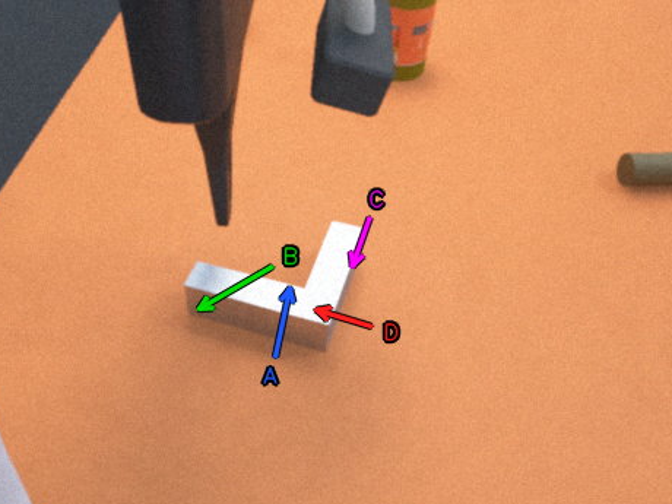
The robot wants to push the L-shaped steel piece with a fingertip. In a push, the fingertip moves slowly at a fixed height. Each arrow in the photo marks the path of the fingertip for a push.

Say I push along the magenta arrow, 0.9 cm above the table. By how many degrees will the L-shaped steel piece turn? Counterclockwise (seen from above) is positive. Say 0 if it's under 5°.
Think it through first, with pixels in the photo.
The push goes from (369, 218) to (352, 265).
In the photo, it goes mostly down.
The center of mass is at (290, 292).
The push's line passes right of the center of mass.
Pushing down, right of the center of mass, turns it clockwise.
Answer: -11
